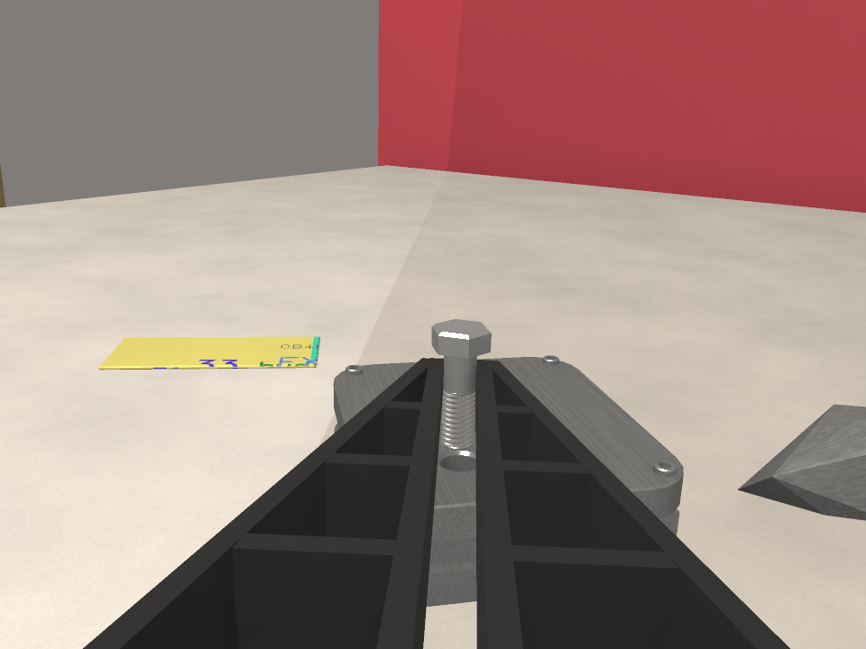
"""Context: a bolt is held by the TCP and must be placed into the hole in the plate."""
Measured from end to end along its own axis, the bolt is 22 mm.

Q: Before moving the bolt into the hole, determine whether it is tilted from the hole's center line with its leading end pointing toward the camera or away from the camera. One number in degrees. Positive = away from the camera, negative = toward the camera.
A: 0

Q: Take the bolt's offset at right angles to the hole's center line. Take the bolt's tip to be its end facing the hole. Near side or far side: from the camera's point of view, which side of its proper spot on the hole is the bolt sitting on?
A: Near side

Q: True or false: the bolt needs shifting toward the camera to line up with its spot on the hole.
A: False

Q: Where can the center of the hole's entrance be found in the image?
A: (460,460)

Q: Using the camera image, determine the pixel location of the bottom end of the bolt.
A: (457,443)

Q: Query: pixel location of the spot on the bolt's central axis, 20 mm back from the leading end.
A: (461,338)

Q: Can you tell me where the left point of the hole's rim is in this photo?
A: (439,459)

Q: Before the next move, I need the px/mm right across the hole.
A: 5.4

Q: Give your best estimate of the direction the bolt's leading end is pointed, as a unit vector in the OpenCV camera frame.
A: [-0.02, 0.96, 0.29]

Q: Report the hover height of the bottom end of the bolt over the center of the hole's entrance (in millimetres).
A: 4.5 mm

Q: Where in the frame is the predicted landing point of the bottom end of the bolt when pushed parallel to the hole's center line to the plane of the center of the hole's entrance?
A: (456,465)

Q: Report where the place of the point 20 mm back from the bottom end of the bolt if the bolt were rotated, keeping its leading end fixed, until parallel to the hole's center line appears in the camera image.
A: (461,338)
